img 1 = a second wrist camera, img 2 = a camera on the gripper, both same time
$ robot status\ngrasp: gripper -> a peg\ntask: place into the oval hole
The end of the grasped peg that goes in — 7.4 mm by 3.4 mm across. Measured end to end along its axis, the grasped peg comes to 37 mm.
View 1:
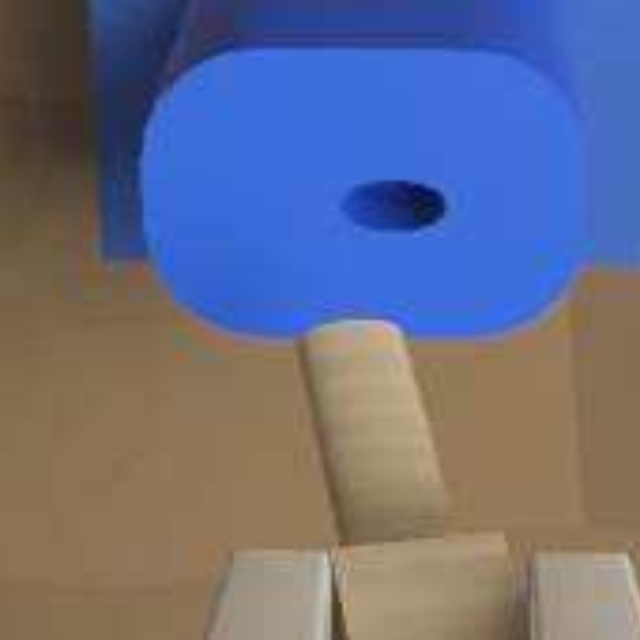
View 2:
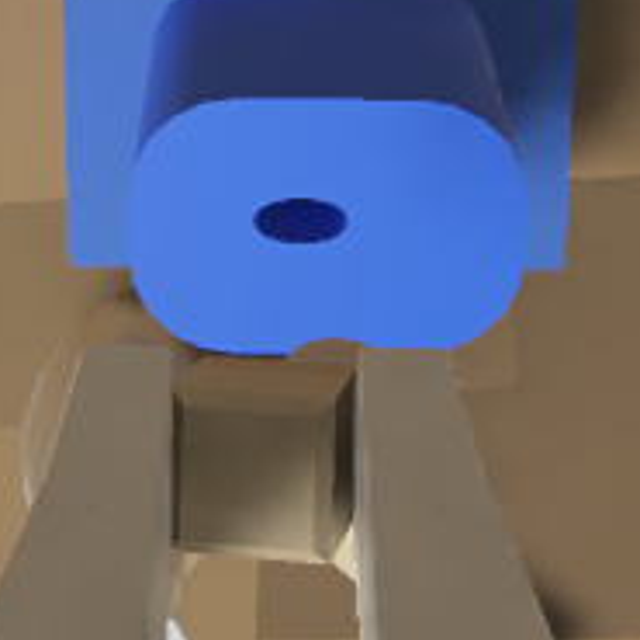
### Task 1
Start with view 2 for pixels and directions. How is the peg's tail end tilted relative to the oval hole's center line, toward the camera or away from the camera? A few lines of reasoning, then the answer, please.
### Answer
Tip at (338, 359)
30 mm back along its center line: (267, 452)
If it were straight, that would be at (350, 569)
The difference has a component of 107.3 px toward the camera
At about 13.63 px/mm, that's 107.3 / 13.63 = 7.9 mm
Its tail end leans asin(7.9 / 30) = 15° that way, so its tip points away from the camera
Answer: toward
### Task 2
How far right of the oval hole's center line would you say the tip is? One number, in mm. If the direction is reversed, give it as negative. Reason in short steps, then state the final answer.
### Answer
Tip at (338, 359), oval hole at (300, 221)
Gap along the axis ≈ 26.7 mm
Pushed straight in, it lands at (330, 223)
Its miss has a component of 29.2 px right
Scale that way ≈ 11.24 px/mm
Offset = 29.2 / 11.24 = 2.6 mm
Answer: +2.6
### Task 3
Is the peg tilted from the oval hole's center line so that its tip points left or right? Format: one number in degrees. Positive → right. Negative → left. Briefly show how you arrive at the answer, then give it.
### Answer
Tip at (338, 359)
30 mm back along its center line: (267, 452)
If it were straight, that would be at (350, 569)
The difference has a component of 77.8 px left
At about 15.39 px/mm, that's 77.8 / 15.39 = 5.1 mm
Its tail end leans asin(5.1 / 30) = 10° that way, so its tip points right
Answer: +10
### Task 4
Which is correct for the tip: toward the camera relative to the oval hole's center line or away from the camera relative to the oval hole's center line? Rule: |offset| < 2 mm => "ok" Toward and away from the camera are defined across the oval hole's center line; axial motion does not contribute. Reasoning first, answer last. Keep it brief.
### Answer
View 2: tip at (338, 359), oval hole at (300, 221)
View 1: tip at (349, 339), oval hole at (393, 206)
Let g be the gap along the axis, d the offset away from view 2's camera, and s the offset to the right in view 2
s ≈ 2.6 mm
In view 2 it looks 10.7 mm out along the axis: 0.39 g + 0.92 d - 0.02 s = 10.7
In view 1 it looks 9.3 mm out along the axis: 0.35 g - 0.93 d + 0.09 s = 9.3
Solving: g = 26.8 mm, d = 0.3 mm
Answer: ok
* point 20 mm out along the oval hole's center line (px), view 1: (388, 304)
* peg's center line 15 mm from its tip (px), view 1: (384, 483)
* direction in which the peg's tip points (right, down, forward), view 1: [-0.17, -0.58, 0.80]
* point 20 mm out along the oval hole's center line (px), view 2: (303, 319)
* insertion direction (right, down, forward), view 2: [0.01, -0.32, 0.95]
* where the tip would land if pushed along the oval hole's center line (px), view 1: (360, 204)
